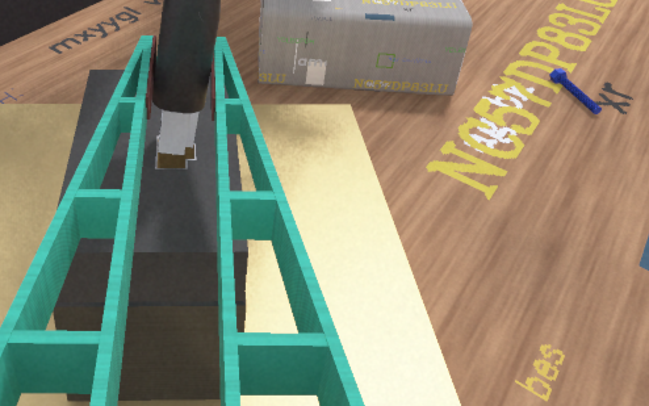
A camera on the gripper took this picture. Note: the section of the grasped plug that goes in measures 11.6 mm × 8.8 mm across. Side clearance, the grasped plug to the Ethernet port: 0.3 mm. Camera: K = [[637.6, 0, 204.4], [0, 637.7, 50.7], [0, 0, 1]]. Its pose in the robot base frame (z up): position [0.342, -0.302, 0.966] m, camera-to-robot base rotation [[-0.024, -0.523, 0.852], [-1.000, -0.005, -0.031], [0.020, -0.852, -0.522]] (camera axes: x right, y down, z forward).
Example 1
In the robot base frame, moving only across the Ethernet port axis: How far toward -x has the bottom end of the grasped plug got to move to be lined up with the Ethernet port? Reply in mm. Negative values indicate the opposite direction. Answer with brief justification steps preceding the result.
Move to the right ≈ 0.0 mm, along [0.03, -1.00, 0.00]
Move further from the camera ≈ -1.0 mm, along [1.00, 0.03, 0.00]
x: 0.0 × 0.03 + -1.0 × 1.0 = -1.0 mm
Final answer: 1.0
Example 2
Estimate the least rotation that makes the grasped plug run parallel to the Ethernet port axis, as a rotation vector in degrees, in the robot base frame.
[-7, 0, 0]
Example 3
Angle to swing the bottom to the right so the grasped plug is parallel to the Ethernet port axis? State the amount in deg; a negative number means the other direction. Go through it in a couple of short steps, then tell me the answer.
Bottom at x=171, y=139
30 mm back along its center line: x=186, y=40
If it were straight, that would be at x=170, y=39
The difference has a component of 15.4 px to the right
At about 4.28 px/mm, that's 15.4 / 4.28 = 3.6 mm
Its rear end leans asin(3.6 / 30) = 7° that way, so its bottom points to the left
Final answer: 7
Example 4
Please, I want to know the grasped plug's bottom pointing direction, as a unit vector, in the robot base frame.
[-0.01, 0.12, -0.99]
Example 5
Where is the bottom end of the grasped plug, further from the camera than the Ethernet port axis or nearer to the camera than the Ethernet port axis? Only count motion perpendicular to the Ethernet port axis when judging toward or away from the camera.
further
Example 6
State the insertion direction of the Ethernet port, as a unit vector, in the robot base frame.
[0.00, 0.00, -1.00]
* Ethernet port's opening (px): x=171, y=152
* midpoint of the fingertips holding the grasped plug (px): x=183, y=47
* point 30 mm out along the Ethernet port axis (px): x=171, y=53
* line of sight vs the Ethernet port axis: 50 degrees
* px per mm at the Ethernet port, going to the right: 3.9
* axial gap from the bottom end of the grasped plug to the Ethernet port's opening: 3.2 mm
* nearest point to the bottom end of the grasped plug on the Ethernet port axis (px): x=171, y=142
